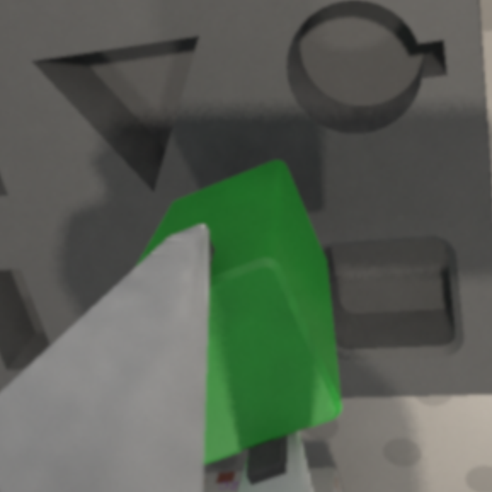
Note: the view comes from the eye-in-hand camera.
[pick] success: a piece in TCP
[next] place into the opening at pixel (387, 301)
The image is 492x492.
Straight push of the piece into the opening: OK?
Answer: No. Swing the piece's rear end 7° left and 12° farther from the camera, pivoting on its tip. Turn it 13° clockwise, as seen from its rear end. Shift the piece 35.9 mm right and 16.2 mm farther from the camera. Then slide it straight in.
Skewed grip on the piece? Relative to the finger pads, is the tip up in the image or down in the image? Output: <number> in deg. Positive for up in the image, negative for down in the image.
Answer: 0
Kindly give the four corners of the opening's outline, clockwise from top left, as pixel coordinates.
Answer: [315, 251], [446, 241], [457, 350], [334, 354]
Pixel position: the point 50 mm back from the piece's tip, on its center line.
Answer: [231, 329]
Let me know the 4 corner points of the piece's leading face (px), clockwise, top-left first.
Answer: [173, 204], [280, 161], [324, 264], [220, 303]
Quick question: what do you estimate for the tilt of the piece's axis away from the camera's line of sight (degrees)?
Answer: 19°
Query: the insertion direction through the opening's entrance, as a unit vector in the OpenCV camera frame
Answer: [0.18, -0.47, 0.86]
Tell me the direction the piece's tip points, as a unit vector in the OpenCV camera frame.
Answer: [0.02, -0.31, 0.95]
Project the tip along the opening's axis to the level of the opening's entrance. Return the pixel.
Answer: [260, 210]
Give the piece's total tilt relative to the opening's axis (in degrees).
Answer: 14°
